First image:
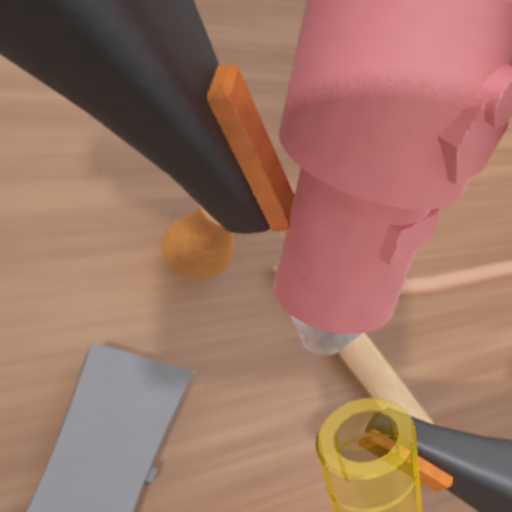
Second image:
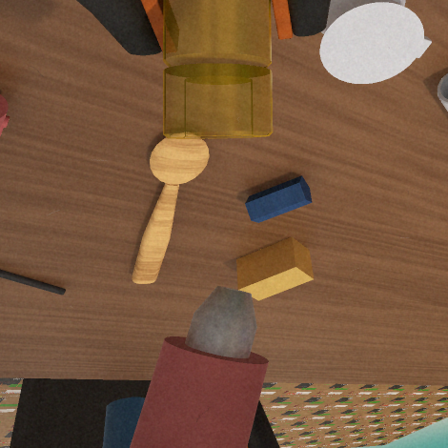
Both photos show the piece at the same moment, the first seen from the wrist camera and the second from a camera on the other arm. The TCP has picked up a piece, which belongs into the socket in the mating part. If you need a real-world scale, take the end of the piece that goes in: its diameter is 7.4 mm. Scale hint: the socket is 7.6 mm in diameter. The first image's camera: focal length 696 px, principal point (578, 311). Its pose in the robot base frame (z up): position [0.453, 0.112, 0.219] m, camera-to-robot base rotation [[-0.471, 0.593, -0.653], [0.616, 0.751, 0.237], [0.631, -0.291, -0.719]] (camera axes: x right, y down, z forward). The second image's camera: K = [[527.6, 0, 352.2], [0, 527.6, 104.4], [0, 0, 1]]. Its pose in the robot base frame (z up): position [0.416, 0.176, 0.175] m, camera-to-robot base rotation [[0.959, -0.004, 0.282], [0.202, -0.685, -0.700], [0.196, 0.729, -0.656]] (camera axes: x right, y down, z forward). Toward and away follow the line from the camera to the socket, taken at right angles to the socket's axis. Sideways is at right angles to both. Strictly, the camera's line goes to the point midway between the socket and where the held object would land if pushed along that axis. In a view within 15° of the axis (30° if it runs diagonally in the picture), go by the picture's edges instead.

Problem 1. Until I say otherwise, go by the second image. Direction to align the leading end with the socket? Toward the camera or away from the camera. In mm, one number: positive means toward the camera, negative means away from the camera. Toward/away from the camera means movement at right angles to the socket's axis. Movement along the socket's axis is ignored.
+2.4

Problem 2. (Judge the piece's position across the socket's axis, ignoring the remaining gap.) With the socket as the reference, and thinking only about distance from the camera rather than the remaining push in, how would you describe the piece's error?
Further from the camera than the target

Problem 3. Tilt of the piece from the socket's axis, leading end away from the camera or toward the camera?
away

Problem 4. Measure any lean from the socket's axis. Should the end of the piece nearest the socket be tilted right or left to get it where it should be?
left

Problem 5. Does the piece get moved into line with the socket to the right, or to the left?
left

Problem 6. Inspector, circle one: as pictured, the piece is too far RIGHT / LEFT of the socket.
Right
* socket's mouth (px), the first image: (366, 435)
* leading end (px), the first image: (321, 342)
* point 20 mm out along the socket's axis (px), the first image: (347, 327)
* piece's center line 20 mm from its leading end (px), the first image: (369, 182)
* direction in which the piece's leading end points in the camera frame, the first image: [-0.41, 0.76, 0.51]
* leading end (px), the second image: (234, 289)
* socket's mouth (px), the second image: (219, 137)
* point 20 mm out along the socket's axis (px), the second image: (220, 317)
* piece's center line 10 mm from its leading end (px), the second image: (207, 383)
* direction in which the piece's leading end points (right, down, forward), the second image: [0.22, -0.92, 0.33]
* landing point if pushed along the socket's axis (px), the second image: (232, 137)
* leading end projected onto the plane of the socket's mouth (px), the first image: (342, 436)
